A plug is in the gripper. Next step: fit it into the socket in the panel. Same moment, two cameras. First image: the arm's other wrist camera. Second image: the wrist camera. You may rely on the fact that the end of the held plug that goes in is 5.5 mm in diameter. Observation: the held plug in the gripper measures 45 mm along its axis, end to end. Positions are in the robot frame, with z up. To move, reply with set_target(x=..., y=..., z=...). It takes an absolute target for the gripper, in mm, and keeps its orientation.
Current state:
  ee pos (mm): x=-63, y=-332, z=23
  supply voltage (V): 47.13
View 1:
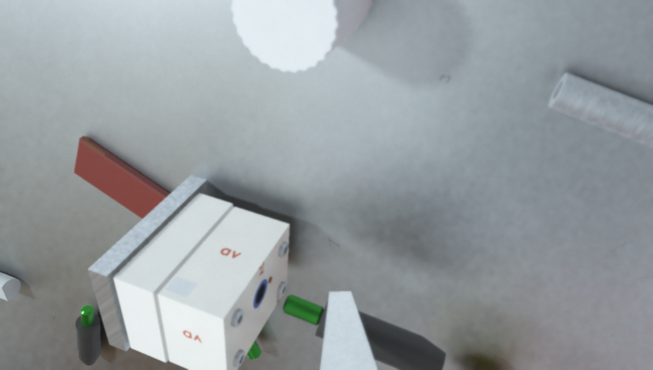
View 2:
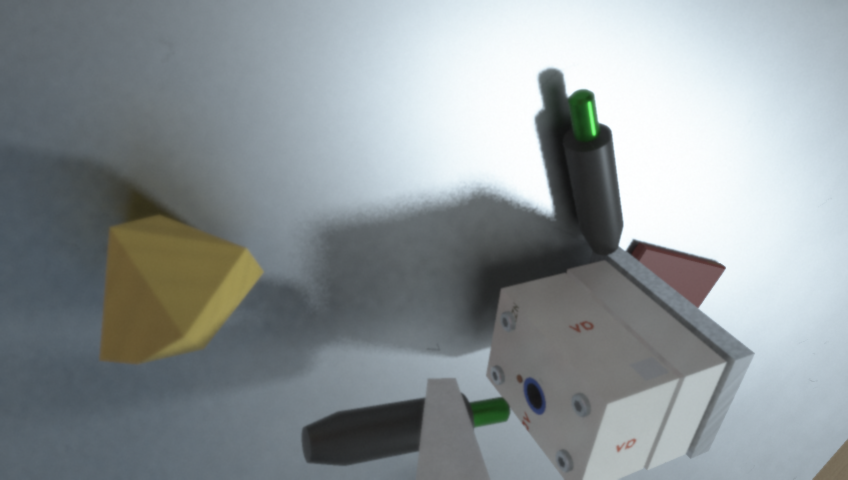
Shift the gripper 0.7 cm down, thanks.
set_target(x=-63, y=-332, z=16)
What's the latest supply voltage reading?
47.13 V
